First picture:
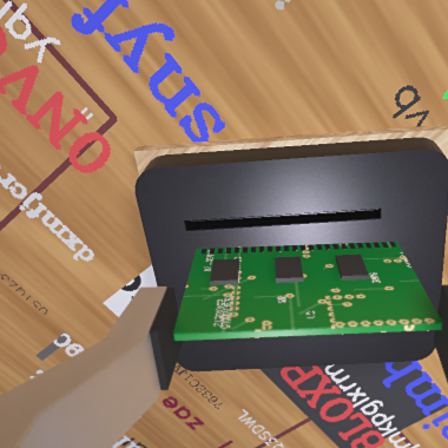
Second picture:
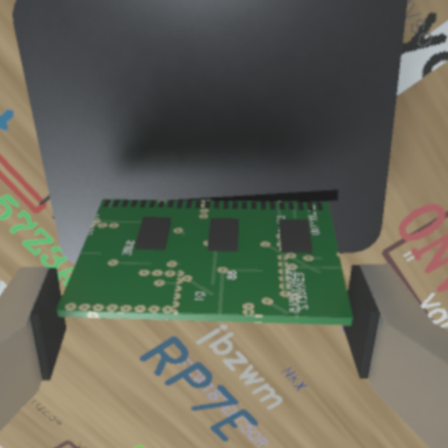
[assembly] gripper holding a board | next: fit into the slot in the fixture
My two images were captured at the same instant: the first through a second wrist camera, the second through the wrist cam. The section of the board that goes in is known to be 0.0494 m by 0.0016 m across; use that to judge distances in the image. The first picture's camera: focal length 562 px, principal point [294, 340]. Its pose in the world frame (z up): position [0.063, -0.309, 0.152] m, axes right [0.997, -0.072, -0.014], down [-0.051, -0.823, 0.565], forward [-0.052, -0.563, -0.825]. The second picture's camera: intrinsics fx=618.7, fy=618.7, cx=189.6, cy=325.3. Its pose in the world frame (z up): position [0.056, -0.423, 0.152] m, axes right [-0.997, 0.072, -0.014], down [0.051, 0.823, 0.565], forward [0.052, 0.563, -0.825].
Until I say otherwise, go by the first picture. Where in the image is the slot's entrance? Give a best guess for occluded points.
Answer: [282, 219]
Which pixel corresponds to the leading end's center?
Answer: [297, 247]
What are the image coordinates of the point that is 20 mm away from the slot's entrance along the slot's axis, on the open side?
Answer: [279, 254]
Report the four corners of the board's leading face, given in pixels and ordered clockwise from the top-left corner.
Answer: [198, 248], [394, 241], [394, 247], [199, 254]
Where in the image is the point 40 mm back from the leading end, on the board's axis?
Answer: [308, 327]
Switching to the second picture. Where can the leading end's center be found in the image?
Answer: [213, 203]
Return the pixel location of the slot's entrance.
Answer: [229, 201]
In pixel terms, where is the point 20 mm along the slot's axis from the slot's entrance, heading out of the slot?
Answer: [233, 240]
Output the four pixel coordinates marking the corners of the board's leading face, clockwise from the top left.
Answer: [105, 198], [325, 201], [324, 208], [105, 205]
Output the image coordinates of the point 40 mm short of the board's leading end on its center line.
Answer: [202, 311]
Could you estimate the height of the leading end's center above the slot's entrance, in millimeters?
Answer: 9.1 mm
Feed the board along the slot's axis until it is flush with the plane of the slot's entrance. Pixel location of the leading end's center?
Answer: [213, 187]
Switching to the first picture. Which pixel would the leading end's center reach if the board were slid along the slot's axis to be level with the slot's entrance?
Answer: [297, 232]
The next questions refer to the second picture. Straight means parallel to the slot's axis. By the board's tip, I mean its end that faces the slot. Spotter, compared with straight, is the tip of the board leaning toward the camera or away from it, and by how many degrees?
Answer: Toward the camera, 3°
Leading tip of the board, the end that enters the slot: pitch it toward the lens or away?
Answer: Away
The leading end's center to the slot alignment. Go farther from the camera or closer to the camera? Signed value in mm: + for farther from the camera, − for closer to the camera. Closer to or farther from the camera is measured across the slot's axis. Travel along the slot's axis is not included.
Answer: 3.9
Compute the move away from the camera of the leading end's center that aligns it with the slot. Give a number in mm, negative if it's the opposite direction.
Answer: 3.9
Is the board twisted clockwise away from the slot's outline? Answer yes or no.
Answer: Yes
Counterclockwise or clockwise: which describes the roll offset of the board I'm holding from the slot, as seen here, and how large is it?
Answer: Clockwise, 3°.
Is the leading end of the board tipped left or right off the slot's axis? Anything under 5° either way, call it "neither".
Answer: neither
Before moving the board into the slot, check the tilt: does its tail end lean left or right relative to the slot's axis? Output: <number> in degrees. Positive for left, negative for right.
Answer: 4
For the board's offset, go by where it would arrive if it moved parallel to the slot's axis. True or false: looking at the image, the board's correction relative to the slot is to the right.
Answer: True
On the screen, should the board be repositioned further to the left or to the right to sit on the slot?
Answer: It should be repositioned further to the right.
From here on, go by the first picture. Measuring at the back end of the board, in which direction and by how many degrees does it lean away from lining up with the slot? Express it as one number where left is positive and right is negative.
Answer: -3°
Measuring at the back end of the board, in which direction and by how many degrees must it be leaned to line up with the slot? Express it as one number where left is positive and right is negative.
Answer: +3°
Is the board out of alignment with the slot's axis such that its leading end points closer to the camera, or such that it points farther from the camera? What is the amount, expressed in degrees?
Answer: Farther, 4°
